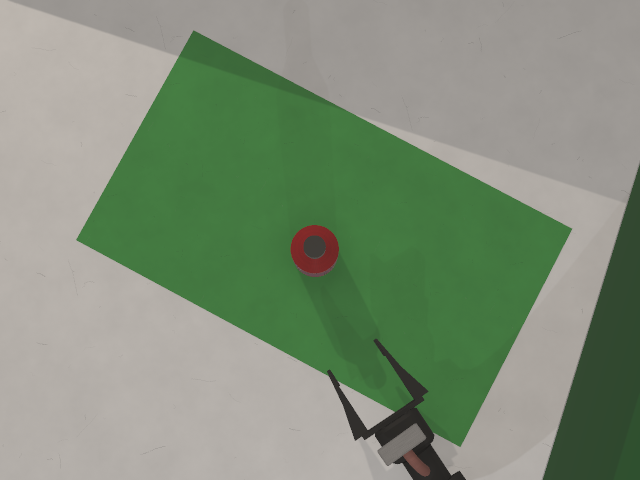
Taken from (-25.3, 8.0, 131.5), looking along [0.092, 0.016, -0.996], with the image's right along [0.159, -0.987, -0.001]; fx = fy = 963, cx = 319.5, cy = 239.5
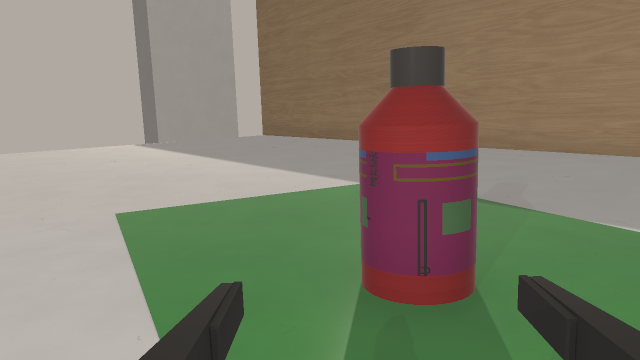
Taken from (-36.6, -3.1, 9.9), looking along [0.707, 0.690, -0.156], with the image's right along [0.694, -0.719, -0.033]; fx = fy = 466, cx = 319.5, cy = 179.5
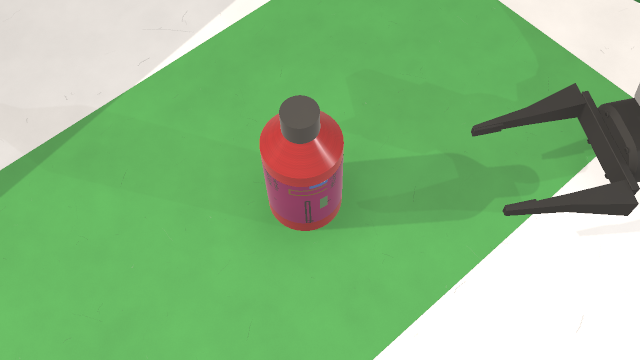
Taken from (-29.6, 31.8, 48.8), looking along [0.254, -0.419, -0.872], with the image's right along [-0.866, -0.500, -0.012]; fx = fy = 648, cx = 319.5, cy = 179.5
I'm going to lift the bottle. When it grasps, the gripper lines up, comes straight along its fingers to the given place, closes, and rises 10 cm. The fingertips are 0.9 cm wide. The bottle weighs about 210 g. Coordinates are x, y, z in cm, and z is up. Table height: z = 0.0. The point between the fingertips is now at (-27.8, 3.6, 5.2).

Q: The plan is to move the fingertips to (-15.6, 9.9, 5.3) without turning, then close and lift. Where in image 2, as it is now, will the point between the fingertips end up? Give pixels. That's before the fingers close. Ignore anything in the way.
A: (422, 190)

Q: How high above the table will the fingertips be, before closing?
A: 5.3 cm

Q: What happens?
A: It's held firmly, and lifts cleanly.

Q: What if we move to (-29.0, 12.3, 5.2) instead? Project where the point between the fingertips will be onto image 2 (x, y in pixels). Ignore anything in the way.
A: (162, 243)

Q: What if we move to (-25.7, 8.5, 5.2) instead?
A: (303, 242)
